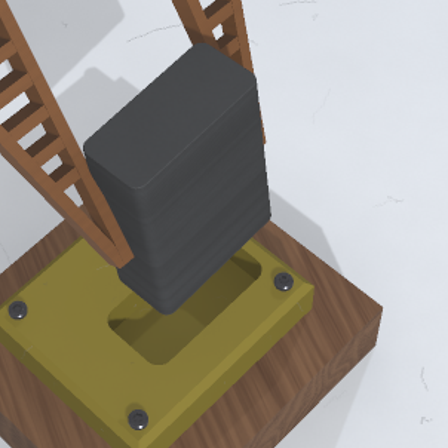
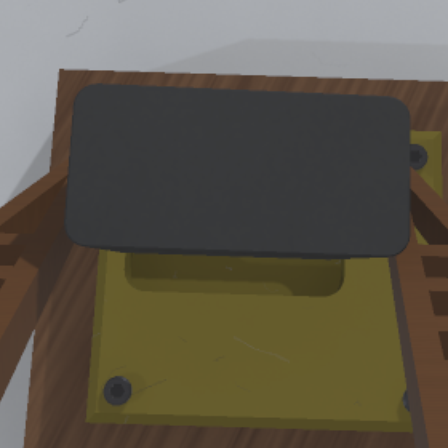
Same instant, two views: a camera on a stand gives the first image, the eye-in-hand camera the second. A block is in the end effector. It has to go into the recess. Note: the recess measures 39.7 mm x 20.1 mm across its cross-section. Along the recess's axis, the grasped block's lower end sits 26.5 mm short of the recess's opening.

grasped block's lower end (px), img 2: (228, 199)
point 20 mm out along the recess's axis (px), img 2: (232, 224)
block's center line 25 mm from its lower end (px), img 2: (233, 187)
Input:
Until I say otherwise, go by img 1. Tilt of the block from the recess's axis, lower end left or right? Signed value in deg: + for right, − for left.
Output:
5.3
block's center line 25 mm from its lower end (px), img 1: (183, 186)
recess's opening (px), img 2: (235, 237)
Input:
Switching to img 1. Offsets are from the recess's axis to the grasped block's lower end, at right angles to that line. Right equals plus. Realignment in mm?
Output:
-3 mm
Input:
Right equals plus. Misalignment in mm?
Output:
3 mm
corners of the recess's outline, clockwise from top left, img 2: (130, 178), (345, 185), (344, 297), (122, 290)
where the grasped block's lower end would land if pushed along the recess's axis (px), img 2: (233, 219)
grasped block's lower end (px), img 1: (195, 245)
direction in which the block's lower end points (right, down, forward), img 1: [0.17, 0.60, 0.78]
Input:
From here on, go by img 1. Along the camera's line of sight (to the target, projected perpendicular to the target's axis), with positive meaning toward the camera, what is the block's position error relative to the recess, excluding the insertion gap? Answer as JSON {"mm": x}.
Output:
{"mm": 2}
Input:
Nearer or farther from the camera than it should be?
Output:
nearer
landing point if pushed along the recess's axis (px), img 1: (196, 300)
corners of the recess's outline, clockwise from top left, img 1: (100, 320), (209, 222), (268, 268), (158, 371)
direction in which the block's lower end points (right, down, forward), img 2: [-0.07, 0.22, 0.97]
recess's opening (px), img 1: (185, 294)
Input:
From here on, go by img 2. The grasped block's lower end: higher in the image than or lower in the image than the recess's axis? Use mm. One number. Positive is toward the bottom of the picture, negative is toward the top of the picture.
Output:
-3
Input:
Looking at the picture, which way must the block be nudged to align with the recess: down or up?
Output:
Down
